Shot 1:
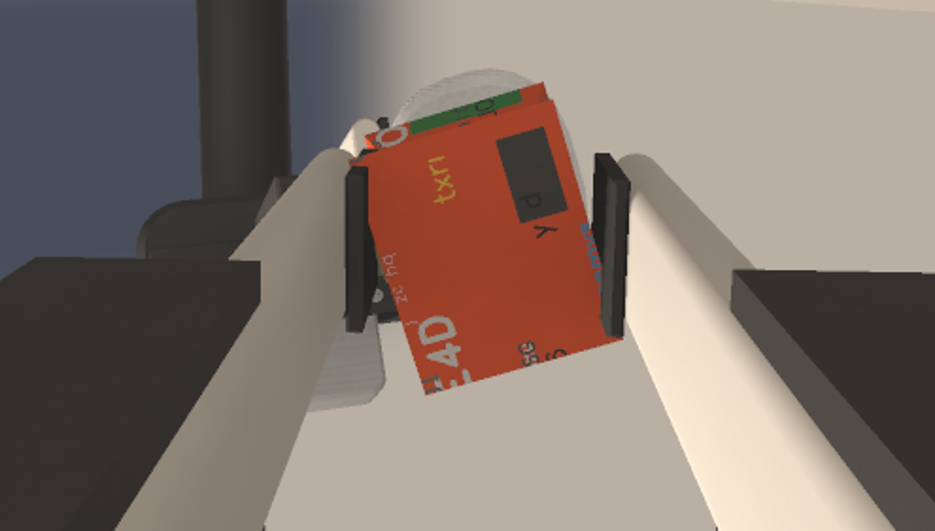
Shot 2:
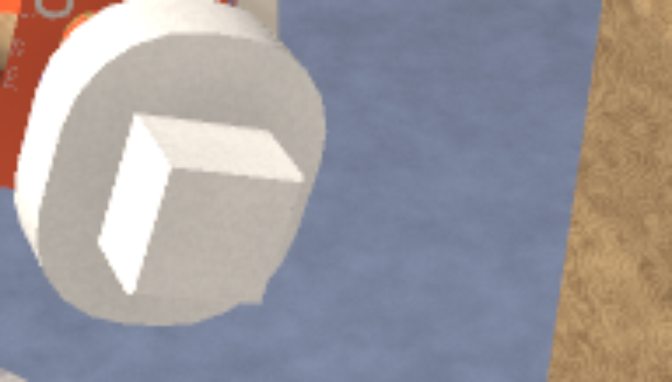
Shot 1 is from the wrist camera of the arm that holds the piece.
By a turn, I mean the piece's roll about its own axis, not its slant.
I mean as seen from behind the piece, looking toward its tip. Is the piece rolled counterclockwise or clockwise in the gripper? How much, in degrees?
Counterclockwise, 17.8 degrees
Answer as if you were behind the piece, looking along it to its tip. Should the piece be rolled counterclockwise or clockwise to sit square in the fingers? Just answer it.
Clockwise
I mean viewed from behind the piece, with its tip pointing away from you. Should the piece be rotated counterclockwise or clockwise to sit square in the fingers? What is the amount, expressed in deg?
Clockwise, 17.8 degrees
